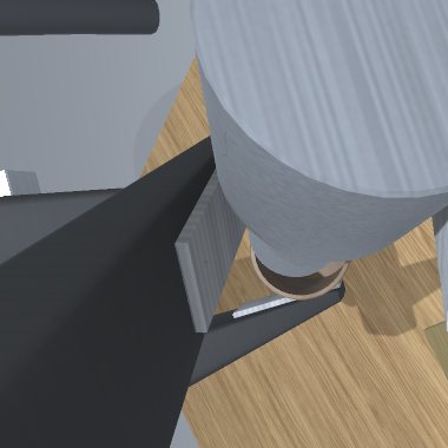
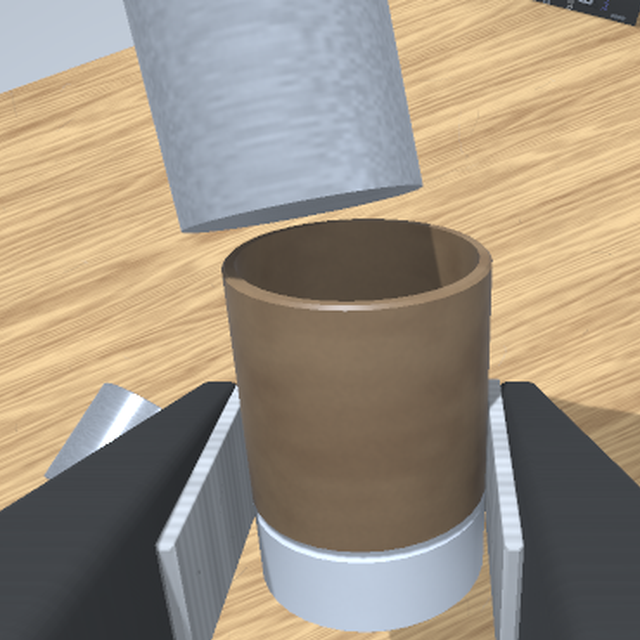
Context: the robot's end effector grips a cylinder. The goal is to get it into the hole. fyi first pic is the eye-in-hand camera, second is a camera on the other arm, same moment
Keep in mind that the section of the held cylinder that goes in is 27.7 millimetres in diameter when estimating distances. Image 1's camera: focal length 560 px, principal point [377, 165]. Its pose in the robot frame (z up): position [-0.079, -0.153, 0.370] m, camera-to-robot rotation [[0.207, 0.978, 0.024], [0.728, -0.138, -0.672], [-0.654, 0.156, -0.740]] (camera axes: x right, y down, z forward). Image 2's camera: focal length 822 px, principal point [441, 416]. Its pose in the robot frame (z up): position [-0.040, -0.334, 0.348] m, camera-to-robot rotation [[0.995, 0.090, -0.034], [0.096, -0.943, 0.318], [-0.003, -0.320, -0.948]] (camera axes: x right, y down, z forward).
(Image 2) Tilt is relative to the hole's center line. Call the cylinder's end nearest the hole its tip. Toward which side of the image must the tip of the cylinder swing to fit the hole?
Left
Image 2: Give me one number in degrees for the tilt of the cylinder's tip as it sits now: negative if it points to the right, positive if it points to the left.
-8°
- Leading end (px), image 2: [304, 209]
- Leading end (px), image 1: [296, 229]
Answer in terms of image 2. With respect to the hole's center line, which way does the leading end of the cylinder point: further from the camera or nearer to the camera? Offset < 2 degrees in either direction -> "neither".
Nearer
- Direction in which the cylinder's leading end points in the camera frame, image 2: [0.19, 0.96, 0.20]
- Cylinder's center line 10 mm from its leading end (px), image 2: [284, 119]
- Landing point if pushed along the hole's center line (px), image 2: [307, 252]
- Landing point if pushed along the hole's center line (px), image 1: [299, 228]
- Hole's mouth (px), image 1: [300, 248]
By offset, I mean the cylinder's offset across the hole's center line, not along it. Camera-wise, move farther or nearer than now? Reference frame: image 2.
Nearer
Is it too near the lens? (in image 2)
No
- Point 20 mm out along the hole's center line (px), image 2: [348, 69]
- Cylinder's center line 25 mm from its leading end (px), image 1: [304, 210]
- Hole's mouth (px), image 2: [358, 256]
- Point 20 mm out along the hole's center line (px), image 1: [288, 257]
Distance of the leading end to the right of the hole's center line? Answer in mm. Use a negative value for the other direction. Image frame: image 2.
-5.8
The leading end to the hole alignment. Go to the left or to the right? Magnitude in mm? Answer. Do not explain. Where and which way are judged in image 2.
5.8 mm right
